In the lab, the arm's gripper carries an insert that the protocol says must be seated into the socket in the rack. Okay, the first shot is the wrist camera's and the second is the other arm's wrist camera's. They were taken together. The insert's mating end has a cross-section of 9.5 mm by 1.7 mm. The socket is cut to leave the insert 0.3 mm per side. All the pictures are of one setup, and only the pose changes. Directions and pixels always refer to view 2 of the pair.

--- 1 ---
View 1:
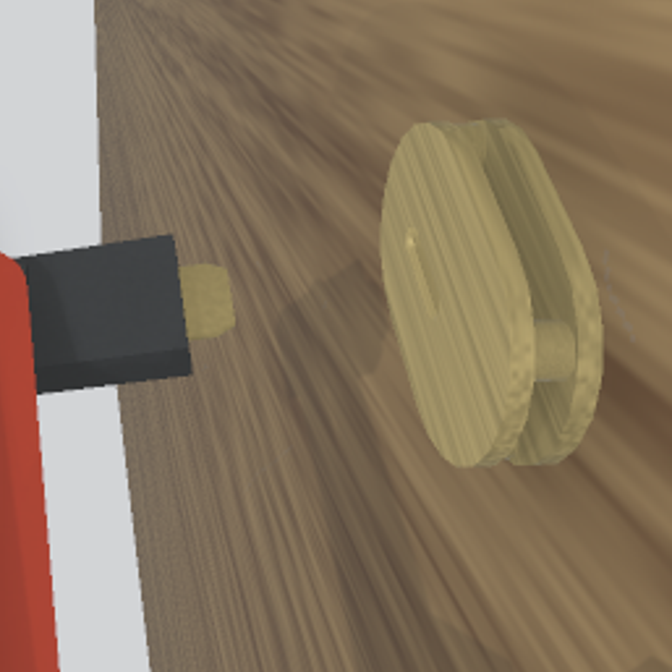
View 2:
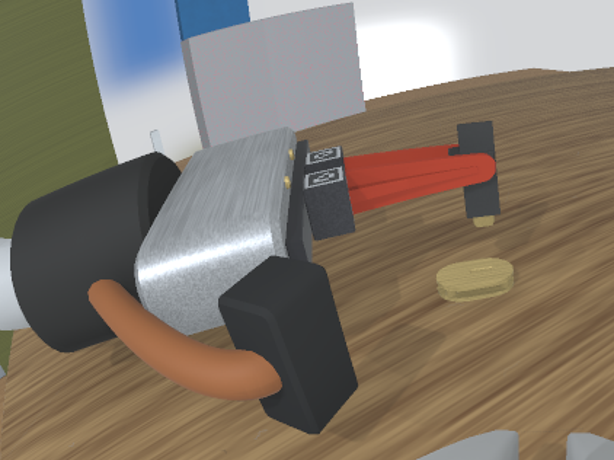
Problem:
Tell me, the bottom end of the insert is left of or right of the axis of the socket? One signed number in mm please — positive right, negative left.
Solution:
3.0
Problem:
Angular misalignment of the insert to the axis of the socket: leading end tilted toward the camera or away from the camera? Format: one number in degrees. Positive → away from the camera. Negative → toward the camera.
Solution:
-9
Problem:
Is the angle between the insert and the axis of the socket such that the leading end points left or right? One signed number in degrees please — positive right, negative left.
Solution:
2
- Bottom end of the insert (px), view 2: (484, 226)

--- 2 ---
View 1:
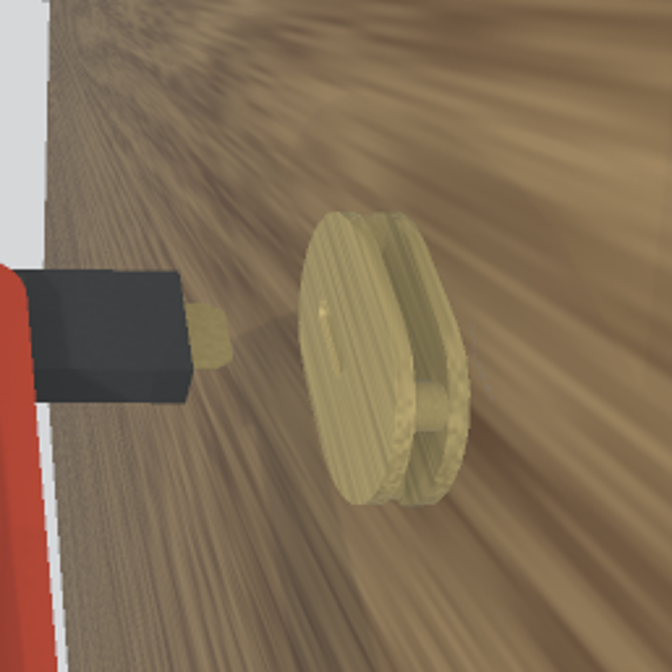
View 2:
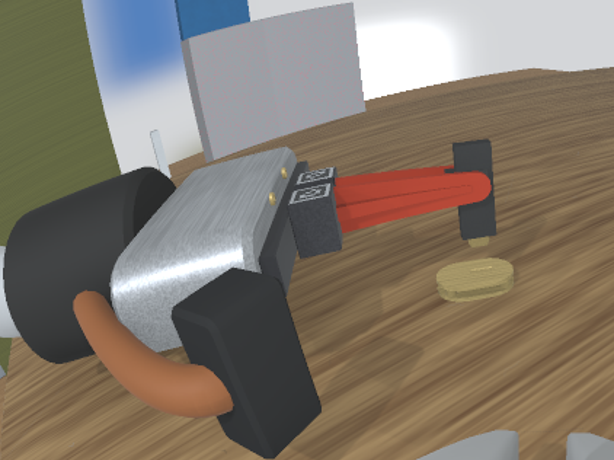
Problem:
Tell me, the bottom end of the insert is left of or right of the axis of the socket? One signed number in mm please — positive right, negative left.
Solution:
0.0
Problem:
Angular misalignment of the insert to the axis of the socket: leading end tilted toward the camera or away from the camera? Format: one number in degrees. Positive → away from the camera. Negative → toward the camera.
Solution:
0
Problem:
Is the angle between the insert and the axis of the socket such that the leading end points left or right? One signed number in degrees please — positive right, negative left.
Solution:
0
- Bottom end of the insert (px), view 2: (479, 245)

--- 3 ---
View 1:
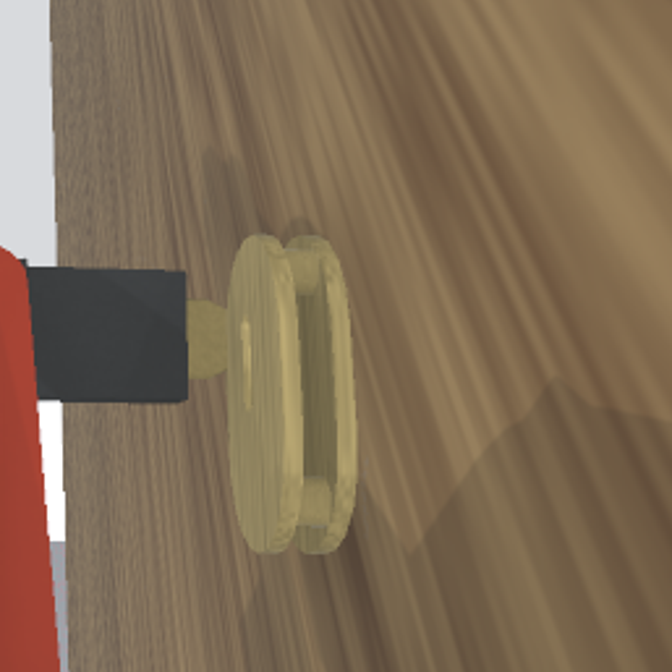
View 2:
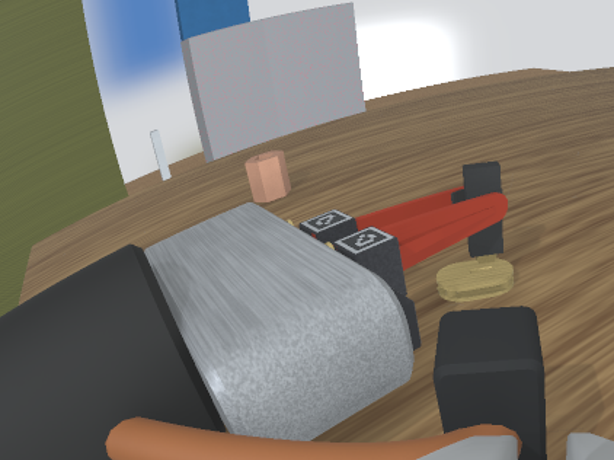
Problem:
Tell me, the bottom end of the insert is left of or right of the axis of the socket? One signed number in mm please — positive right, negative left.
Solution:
2.7
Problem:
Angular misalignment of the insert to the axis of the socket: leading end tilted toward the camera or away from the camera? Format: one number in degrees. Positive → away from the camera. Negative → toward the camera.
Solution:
3
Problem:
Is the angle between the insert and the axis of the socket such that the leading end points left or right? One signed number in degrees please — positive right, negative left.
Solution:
-1
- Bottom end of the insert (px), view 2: (486, 262)

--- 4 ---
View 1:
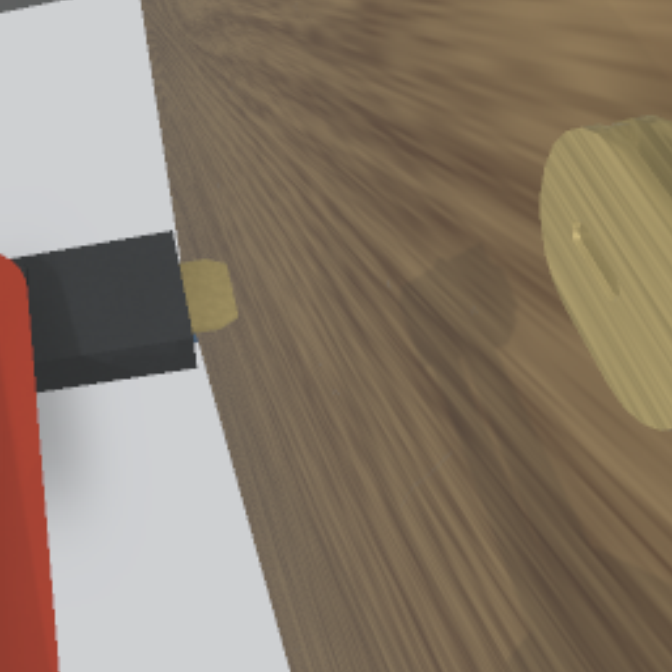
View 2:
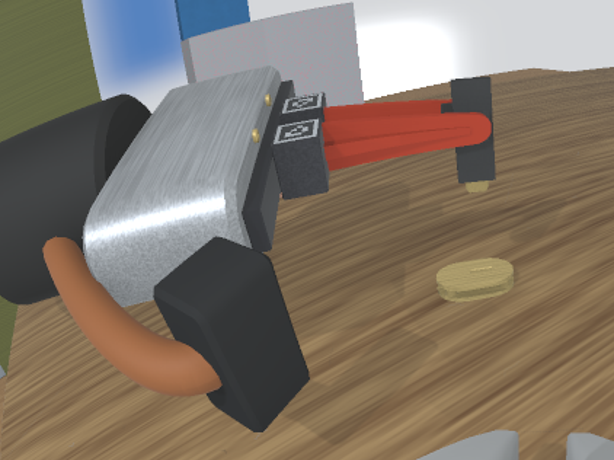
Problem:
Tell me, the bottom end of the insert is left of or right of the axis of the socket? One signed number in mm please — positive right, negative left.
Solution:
1.0
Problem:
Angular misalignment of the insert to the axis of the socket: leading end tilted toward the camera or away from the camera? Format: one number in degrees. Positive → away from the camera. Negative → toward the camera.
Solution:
0
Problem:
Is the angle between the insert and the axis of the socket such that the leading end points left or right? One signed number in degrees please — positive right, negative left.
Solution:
0
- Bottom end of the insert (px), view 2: (477, 191)

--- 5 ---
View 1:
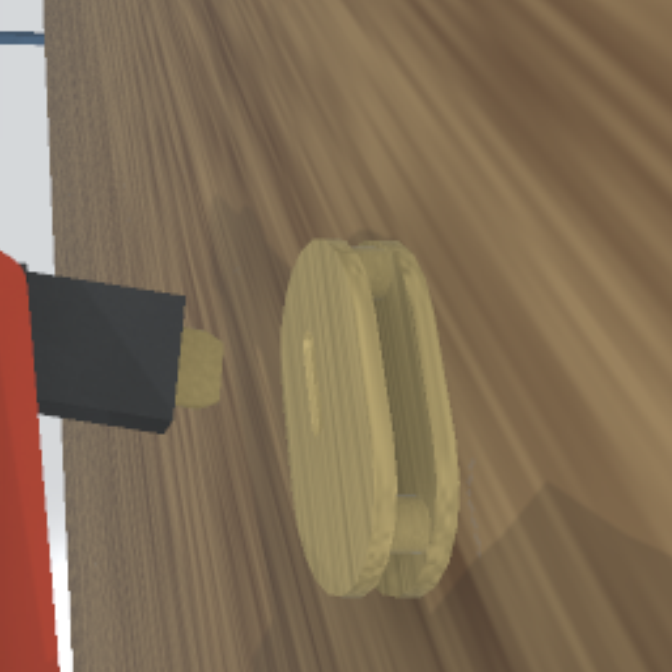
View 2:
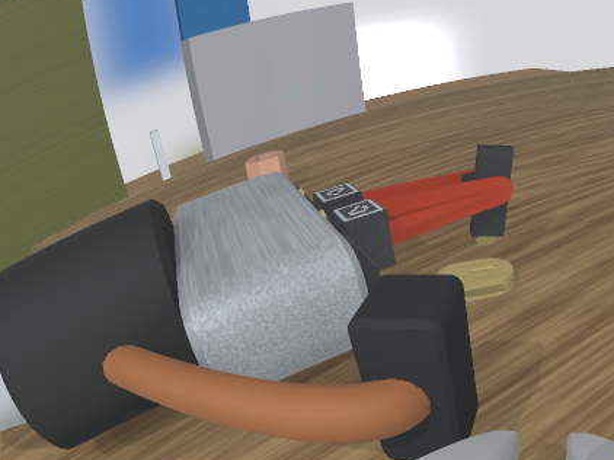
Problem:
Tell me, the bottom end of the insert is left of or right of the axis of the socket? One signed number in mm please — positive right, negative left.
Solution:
2.9
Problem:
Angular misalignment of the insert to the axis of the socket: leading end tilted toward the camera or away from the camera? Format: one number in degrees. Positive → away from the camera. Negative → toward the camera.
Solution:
-1
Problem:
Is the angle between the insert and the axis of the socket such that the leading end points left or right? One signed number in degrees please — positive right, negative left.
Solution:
-9
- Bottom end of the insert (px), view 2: (485, 244)
